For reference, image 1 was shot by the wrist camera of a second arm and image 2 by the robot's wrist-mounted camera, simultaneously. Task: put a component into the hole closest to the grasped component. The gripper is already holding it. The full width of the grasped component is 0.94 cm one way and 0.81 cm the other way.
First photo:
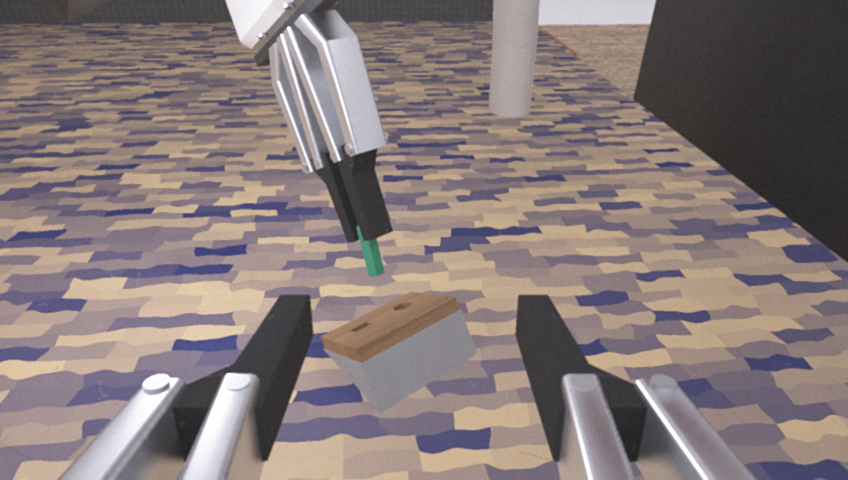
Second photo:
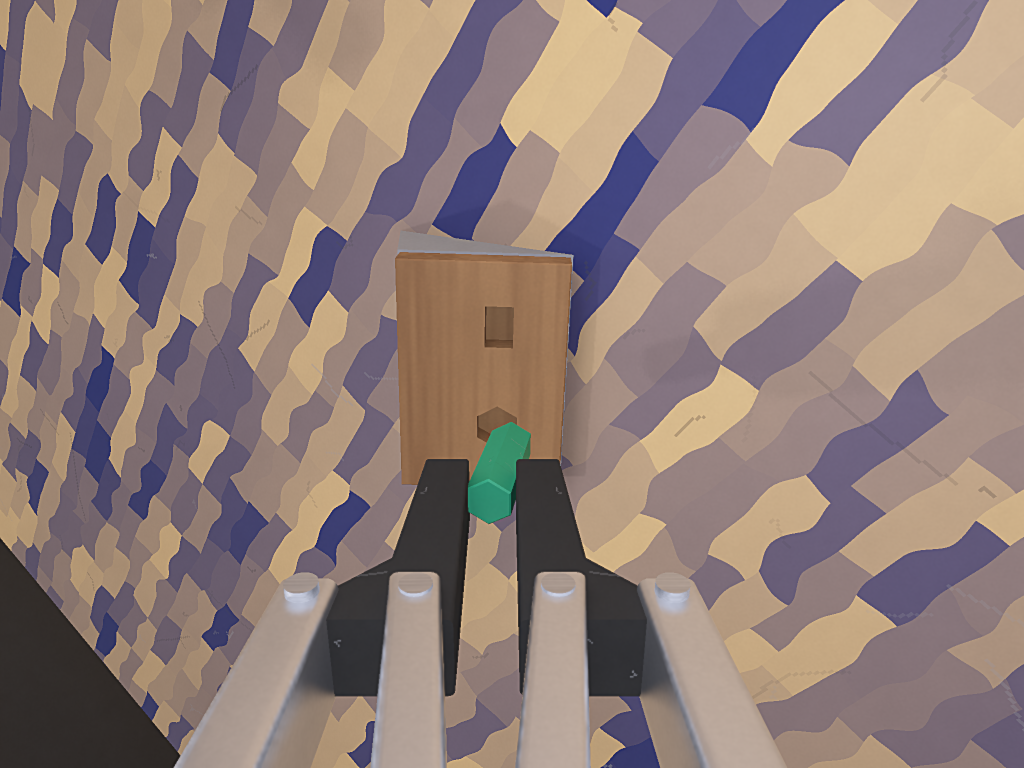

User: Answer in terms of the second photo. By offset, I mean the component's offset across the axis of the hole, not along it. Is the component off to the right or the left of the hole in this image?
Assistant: The right

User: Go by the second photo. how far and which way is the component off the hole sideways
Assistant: 3.5 mm right

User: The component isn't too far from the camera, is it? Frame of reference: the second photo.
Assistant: No, it isn't.

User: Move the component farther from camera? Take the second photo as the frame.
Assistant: Yes

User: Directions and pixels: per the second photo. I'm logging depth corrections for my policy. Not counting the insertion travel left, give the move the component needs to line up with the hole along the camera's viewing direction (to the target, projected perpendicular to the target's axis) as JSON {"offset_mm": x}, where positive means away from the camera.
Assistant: {"offset_mm": 6.5}

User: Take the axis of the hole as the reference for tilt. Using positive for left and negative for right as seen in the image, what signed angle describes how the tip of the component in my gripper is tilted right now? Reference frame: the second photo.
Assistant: -8°
